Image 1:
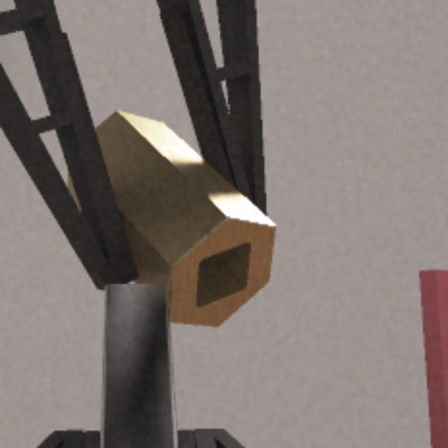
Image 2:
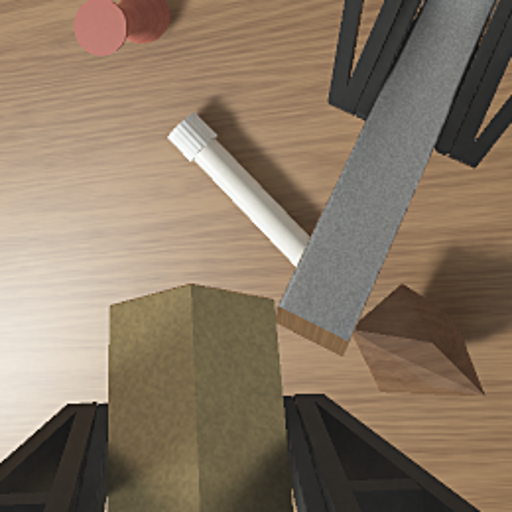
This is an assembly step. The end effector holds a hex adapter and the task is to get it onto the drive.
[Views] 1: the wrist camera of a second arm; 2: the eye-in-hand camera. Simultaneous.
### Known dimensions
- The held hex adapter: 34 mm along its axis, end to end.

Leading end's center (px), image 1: (223,274)
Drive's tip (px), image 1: (137,309)
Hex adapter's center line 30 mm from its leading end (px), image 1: (127,175)
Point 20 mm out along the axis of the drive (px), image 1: (135,240)
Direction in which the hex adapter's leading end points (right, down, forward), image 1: [0.49, 0.45, -0.75]
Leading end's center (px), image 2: (192,318)
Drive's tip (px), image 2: (310,331)
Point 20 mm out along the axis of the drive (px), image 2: (239,486)
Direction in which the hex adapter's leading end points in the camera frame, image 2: [-0.03, -0.81, 0.59]
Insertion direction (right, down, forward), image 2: [0.47, -0.79, 0.39]
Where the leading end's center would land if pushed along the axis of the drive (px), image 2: (212,277)
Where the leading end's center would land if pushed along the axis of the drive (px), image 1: (226,296)

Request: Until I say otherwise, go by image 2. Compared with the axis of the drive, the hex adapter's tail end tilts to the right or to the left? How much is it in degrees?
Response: Right, 29°

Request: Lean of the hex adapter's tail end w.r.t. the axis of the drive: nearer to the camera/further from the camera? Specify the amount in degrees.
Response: Nearer, 12°

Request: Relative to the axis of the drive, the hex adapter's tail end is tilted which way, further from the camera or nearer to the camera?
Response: Nearer

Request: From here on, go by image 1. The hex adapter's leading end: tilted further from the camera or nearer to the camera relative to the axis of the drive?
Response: Further

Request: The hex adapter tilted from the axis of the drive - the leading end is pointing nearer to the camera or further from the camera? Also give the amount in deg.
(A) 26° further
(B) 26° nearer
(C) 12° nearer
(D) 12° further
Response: D

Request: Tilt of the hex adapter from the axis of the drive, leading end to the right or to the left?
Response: Right
